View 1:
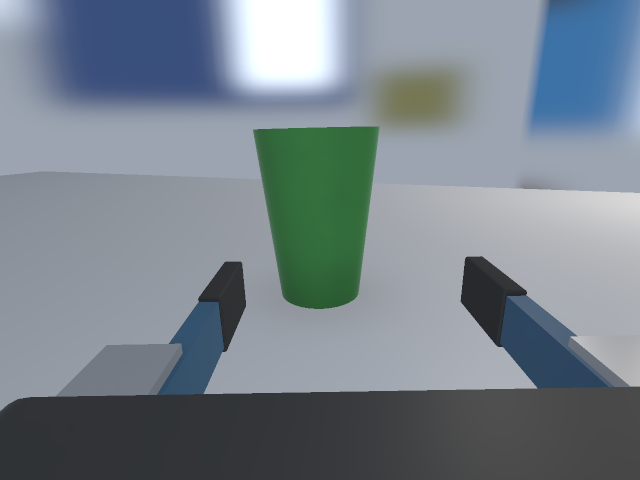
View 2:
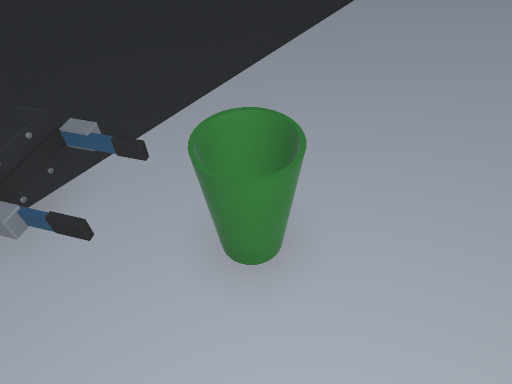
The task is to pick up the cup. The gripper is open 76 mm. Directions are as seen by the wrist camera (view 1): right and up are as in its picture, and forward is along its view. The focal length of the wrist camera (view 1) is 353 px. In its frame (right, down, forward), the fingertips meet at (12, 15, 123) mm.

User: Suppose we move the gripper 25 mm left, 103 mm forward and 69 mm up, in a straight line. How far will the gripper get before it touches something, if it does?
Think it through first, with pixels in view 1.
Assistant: Path of the gripper's tip: (353, 282) to (298, 155)
Height above the table: 49 mm to 85 mm
After 94 mm, a finger hits the cup at (375, 159).
Answer: About 94 mm

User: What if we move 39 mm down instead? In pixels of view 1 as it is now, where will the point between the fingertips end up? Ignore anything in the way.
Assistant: (353, 394)

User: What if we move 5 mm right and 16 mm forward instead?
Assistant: (361, 277)

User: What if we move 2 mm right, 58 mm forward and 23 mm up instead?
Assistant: (346, 224)

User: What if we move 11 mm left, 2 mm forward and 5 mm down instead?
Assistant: (320, 296)

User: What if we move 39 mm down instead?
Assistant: (353, 393)

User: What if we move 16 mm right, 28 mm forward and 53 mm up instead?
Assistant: (385, 150)

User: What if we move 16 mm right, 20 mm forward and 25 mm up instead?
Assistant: (388, 213)

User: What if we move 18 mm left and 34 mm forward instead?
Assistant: (305, 273)
